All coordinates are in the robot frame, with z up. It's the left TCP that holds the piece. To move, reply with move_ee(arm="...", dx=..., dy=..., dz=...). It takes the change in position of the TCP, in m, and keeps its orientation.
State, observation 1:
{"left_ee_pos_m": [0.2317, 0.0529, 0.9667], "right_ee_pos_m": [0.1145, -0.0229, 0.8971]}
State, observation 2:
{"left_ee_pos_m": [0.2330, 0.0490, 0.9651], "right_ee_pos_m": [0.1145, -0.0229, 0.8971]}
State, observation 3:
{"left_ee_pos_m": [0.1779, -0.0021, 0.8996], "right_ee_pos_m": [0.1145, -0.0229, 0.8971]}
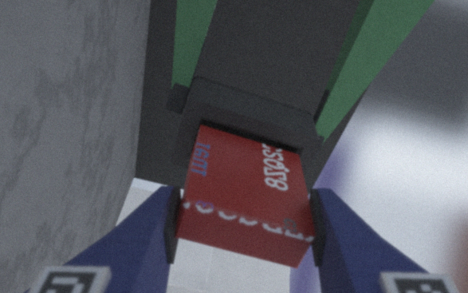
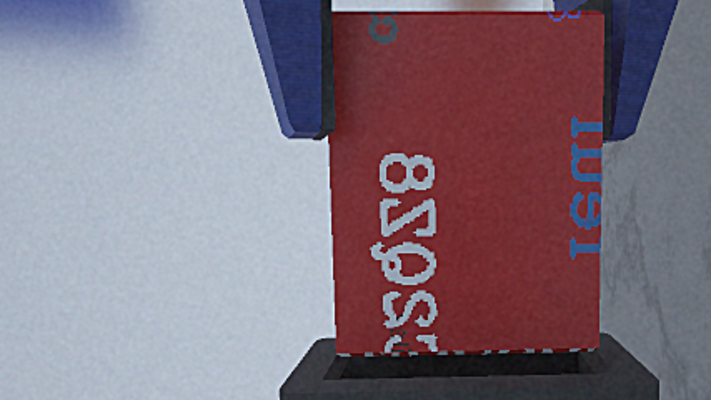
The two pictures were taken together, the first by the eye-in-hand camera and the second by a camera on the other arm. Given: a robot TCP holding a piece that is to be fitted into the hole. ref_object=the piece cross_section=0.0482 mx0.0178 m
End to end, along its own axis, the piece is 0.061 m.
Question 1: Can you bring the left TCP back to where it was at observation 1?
move_ee(arm="left", dx=0.0538, dy=0.0550, dz=0.0671)
